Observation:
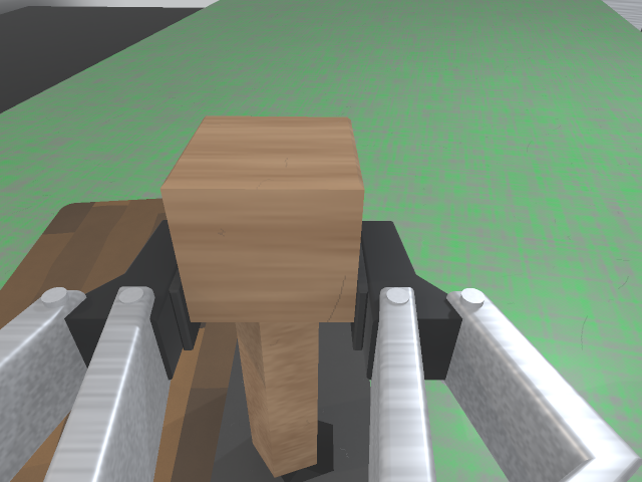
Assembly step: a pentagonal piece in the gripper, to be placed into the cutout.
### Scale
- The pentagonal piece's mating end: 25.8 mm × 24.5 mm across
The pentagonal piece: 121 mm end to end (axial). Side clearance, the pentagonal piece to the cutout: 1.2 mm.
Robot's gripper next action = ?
Tilt the pentagonal piece's upper end 4° left and 4° toward the camera, pivoting on its tip. Move the pentagonal piece 5.0 mm right and 1.2 mm toward the camera. Then push it straight in.
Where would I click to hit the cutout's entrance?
(301, 447)
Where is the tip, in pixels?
(288, 443)
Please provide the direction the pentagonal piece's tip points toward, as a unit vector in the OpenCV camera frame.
[-0.01, 0.82, 0.58]
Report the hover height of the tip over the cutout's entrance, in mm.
3.2
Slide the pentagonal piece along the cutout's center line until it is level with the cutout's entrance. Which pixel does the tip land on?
(288, 446)
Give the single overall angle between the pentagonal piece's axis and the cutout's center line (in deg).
5
